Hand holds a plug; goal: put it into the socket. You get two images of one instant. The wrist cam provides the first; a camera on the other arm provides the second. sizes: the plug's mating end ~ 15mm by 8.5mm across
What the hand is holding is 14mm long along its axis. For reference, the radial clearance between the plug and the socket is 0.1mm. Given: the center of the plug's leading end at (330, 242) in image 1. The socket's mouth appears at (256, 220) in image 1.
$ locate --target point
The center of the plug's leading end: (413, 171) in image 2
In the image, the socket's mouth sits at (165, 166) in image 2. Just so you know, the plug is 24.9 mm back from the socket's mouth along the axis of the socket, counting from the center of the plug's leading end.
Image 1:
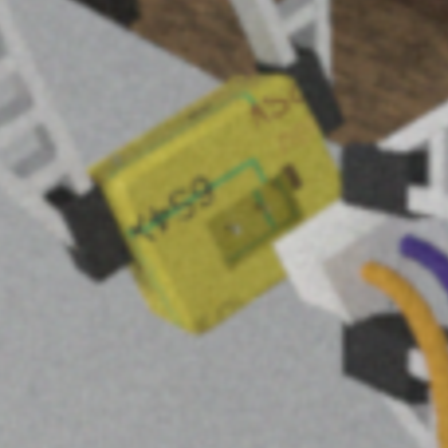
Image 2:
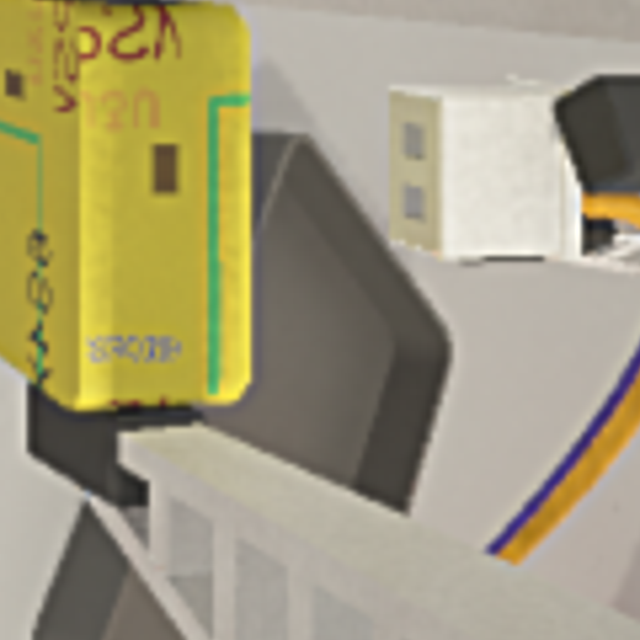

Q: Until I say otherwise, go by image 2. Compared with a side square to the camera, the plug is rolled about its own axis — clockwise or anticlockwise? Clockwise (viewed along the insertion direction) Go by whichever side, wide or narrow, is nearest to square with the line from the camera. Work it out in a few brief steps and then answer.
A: Across its leading end, its midline runs from (413, 94) to (414, 249)
Square to the camera, that would run from (404, 93) to (422, 251)
So it's rolled about 10° anticlockwise
=> Anticlockwise
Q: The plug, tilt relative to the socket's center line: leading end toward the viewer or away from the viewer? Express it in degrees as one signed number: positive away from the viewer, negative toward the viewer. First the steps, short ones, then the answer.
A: Leading end at (413, 171)
10 mm back along its center line: (508, 168)
If it were straight, that would be at (508, 169)
The difference has a component of 0.5 px away from the viewer
At about 6.71 px/mm, that's 0.5 / 6.71 = 0.1 mm
Its back end leans asin(0.1 / 10) = 1° that way, so its leading end points toward the viewer
=> -1
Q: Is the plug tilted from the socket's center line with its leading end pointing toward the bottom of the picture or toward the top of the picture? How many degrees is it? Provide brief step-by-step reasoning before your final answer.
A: Leading end at (413, 171)
10 mm back along its center line: (508, 168)
If it were straight, that would be at (508, 169)
The difference has a component of 0.6 px toward the top of the picture
At about 10.47 px/mm, that's 0.6 / 10.47 = 0.1 mm
Its back end leans asin(0.1 / 10) = 1° that way, so its leading end points toward the bottom of the picture
=> 1 degree down
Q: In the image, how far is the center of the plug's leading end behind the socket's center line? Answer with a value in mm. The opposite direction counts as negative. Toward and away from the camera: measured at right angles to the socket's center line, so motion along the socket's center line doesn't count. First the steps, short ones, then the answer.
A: Image 2: leading end at (413, 171), socket at (165, 166)
Image 1: leading end at (330, 242), socket at (256, 220)
Let g be the gap along the axis, d the offset away from image 2's camera, and s the offset downward in image 2
s ≈ 1.1 mm
In image 2 it looks 22.8 mm out along the axis: 0.9 g - 0.43 d = 22.8
In image 1 it looks 0.1 mm across the axis (down is positive): 0.81 d + 0.58 s = 0.1
Solving: g = 25.0 mm, d = -0.7 mm
=> -0.7
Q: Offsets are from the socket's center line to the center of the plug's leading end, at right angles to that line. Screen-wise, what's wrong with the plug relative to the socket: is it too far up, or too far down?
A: It's too far down on the screen.
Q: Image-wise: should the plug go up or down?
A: Up
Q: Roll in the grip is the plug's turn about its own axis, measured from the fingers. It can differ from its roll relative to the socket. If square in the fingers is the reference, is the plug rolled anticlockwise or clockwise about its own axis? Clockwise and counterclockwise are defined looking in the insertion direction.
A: Anticlockwise
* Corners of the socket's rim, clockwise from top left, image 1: (203, 222), (283, 170), (308, 219), (229, 271)
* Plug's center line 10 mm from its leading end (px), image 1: (370, 253)
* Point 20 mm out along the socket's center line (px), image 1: (320, 238)
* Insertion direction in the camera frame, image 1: [-0.28, 0.00, 0.96]
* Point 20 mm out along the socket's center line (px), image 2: (361, 161)
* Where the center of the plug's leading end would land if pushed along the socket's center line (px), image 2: (170, 178)
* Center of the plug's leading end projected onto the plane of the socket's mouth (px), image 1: (249, 219)
